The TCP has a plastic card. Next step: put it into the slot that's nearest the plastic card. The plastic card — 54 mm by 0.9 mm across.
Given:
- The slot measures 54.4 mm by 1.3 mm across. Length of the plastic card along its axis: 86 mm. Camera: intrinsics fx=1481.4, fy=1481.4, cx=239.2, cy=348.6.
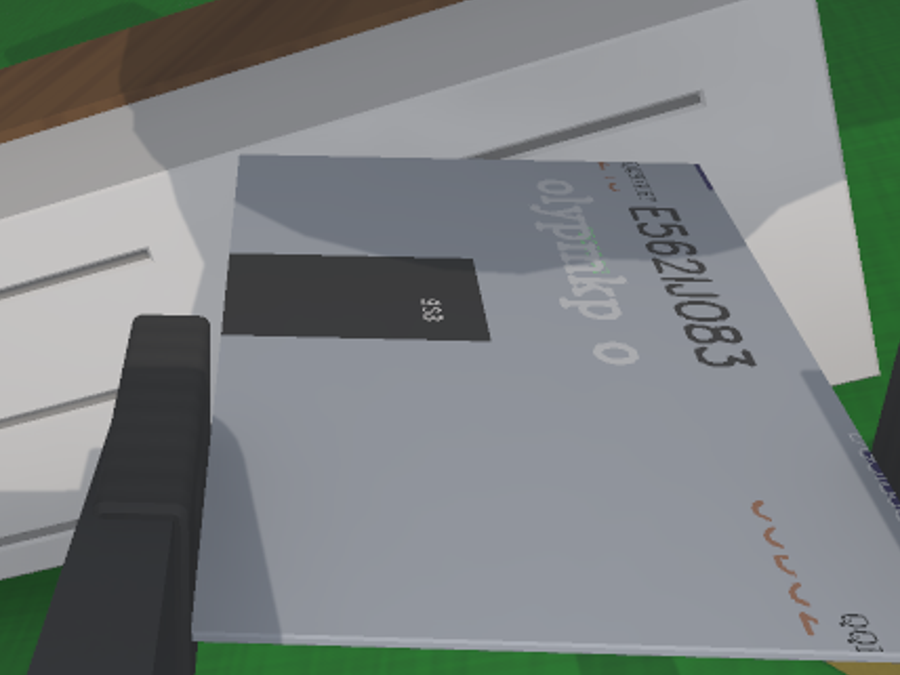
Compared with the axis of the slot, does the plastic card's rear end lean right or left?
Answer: right

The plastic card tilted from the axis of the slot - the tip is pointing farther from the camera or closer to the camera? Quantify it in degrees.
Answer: 2.0° closer

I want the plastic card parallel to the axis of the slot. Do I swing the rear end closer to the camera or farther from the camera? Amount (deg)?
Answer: 2.0° closer

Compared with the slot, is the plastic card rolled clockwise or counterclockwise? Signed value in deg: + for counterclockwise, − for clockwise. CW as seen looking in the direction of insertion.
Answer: -19.5

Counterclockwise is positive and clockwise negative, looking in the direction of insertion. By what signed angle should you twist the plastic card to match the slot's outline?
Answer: +19.5°

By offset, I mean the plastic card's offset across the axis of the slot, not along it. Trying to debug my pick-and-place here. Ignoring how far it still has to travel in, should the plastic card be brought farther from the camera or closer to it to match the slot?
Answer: Farther

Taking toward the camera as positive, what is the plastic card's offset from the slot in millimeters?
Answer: 4 mm

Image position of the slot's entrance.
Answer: [480, 161]

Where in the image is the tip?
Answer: [467, 161]

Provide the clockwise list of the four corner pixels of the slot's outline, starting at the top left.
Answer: [280, 212], [691, 96], [693, 106], [283, 221]

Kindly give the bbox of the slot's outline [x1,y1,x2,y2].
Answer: [280, 96, 693, 221]

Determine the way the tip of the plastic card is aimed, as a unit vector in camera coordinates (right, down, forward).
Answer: [0.04, -0.50, 0.87]

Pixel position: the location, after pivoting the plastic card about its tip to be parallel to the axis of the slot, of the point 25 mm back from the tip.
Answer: [477, 249]

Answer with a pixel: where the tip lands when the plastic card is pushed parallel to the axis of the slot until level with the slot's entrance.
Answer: [464, 134]
